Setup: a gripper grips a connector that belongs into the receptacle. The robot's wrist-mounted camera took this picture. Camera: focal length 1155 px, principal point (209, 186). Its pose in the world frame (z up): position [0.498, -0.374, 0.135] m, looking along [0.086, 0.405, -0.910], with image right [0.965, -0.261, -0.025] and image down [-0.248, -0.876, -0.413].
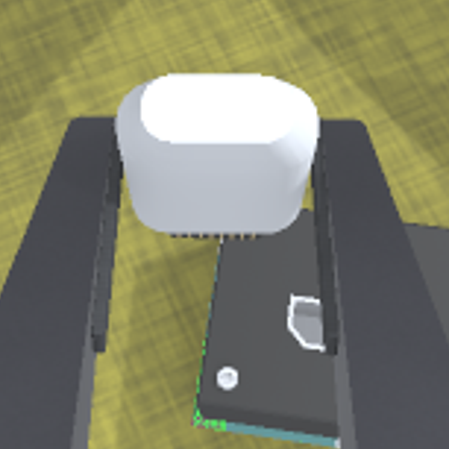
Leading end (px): (216, 217)
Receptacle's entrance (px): (346, 328)
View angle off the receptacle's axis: 13 deg

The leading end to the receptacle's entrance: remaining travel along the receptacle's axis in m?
Unclear from nearly end-on: about 0.0270 to 0.0510 m. A side view would settle it.
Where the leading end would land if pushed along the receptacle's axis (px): (222, 268)
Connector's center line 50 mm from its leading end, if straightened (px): (203, 106)

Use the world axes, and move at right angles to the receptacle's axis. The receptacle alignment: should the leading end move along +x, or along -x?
+x

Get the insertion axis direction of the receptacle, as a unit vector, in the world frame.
[0.04, 0.09, -1.00]

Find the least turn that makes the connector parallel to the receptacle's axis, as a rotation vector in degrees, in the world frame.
[-2, -2, 0]

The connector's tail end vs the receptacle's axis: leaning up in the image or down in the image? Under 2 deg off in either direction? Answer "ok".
ok

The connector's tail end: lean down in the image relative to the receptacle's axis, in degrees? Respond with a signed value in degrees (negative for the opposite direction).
1

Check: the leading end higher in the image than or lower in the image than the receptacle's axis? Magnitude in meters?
Higher, 0.0125 m

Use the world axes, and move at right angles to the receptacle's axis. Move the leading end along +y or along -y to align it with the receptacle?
-y

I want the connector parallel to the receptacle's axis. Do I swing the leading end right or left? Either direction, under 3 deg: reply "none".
none

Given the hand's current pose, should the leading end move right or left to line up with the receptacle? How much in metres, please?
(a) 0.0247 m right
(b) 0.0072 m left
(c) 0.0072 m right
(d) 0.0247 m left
a

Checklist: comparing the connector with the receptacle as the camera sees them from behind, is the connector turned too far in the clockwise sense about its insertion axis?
No
